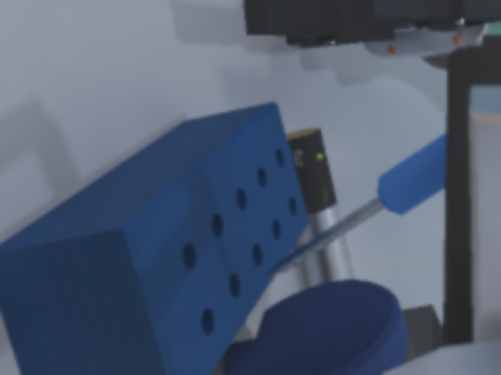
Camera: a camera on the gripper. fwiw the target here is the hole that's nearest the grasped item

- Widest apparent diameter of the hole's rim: 25 px
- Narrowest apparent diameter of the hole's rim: 11 px
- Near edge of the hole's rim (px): [229, 286]

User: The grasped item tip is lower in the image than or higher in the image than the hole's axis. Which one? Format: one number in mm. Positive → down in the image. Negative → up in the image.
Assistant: -1

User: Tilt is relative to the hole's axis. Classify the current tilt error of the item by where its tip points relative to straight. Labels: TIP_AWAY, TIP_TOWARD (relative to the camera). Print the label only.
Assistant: TIP_AWAY

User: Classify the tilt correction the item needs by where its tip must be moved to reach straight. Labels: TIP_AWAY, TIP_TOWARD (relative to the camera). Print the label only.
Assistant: TIP_TOWARD
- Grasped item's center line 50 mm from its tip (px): [419, 176]
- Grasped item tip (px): [267, 276]
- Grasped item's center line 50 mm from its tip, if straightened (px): [455, 240]

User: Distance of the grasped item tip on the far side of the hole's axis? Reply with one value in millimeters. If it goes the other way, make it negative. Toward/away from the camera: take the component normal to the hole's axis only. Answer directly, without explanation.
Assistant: -1
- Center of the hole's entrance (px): [234, 285]

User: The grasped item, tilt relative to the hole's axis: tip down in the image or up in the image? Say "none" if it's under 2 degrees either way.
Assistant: Down

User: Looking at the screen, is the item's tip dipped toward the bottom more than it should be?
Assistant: Yes
